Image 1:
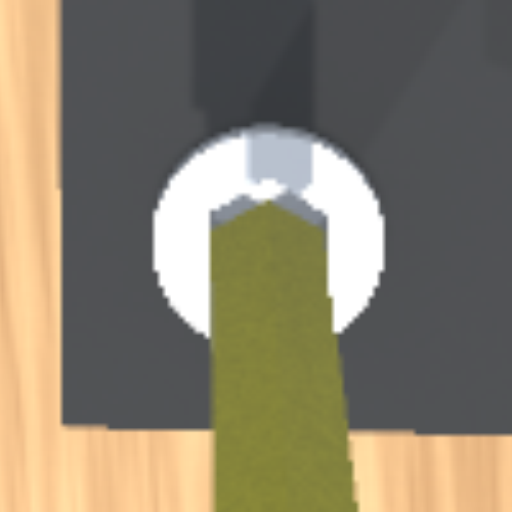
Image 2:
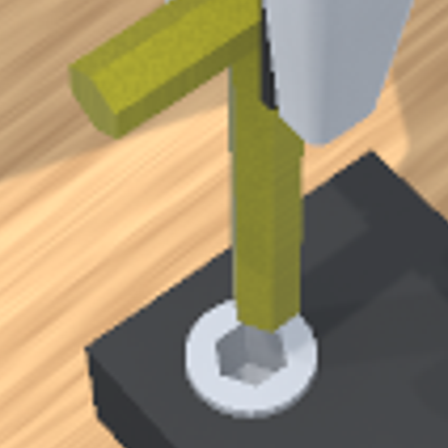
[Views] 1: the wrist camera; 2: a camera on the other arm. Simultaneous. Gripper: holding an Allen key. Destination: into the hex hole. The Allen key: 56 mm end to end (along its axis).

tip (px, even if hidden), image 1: (266, 257)
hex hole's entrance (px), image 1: (268, 244)
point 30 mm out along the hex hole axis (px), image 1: (262, 491)
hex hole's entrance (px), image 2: (250, 353)
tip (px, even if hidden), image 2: (265, 304)
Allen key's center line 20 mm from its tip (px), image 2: (265, 199)
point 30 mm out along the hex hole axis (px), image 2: (242, 191)
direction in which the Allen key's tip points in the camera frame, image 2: [0.03, 0.55, 0.83]
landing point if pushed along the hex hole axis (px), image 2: (267, 341)
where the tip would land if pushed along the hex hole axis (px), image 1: (268, 208)
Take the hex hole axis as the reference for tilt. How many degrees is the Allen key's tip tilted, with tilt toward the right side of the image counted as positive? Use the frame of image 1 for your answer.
-2°
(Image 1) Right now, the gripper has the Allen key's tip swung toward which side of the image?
Left
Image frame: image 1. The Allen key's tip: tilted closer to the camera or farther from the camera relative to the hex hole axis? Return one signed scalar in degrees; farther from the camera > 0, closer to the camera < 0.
0
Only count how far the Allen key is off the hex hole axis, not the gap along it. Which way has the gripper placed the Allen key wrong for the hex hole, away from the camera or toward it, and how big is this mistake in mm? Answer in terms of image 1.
Toward the camera, 2.3 mm.
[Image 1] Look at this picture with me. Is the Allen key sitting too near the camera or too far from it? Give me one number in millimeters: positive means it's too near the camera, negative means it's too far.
+2.3 mm
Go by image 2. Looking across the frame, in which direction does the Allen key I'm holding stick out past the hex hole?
To the right.
